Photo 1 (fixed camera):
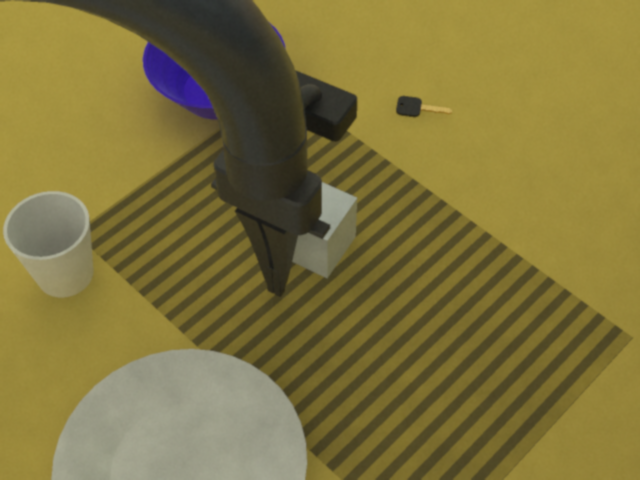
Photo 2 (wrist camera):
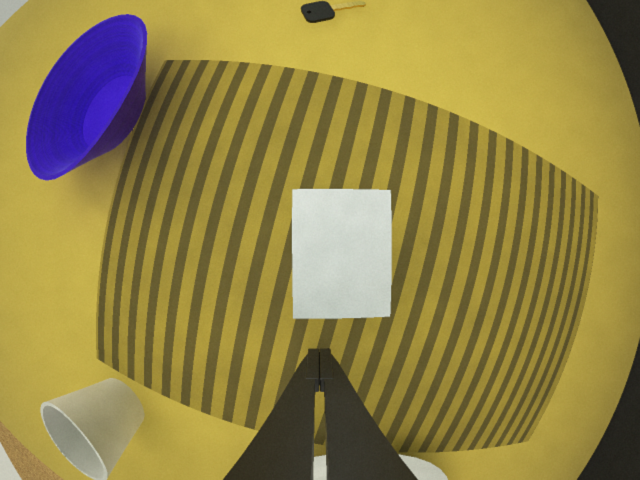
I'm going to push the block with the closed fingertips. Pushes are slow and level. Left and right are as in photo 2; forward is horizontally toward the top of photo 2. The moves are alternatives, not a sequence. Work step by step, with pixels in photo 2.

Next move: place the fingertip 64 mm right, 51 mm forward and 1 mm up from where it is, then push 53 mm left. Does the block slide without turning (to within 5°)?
Center of mass: (337, 251)
Path: (421, 274) to (337, 276)
Looking along the push, its line passes 15 mm left of the center of mass.
Pushing on the left turns it clockwise.
Answer: No.

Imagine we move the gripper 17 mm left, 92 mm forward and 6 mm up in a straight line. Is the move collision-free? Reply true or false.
Path of the gripper's tip: (319, 354) to (290, 206)
Height above the table: 9 mm to 14 mm
After 36 mm, a finger hits the block at (299, 317).
Answer: false

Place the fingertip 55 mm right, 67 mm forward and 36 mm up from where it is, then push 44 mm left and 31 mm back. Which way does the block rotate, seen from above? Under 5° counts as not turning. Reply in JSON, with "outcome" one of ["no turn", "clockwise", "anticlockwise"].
Center of mass: (337, 251)
Path: (431, 250) to (341, 317)
Looking along the push, its line passes 25 mm left of the center of mass.
Pushing on the left turns it clockwise.
Answer: {"outcome": "clockwise"}

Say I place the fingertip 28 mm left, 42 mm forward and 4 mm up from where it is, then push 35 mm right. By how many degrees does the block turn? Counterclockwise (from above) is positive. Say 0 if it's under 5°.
Center of mass: (337, 251)
Path: (271, 290) to (331, 290)
Looking along the push, its line passes 23 mm right of the center of mass.
Pushing on the right turns it counterclockwise.
Answer: 43

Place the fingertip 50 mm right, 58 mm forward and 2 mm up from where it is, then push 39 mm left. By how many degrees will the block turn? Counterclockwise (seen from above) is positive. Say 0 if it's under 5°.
Center of mass: (337, 251)
Path: (402, 263) to (338, 264)
Looking along the push, its line passes 8 mm left of the center of mass.
Pushing on the left turns it clockwise.
Answer: -24

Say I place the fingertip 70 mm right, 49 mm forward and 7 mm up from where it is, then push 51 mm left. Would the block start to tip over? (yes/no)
Center of mass: (337, 251)
Path: (434, 278) to (352, 280)
The push is 15 mm up, and the edge of the base is 24 mm past the center of mass.
Tipping takes table friction over about 1.6, and most tables have less.
Answer: no
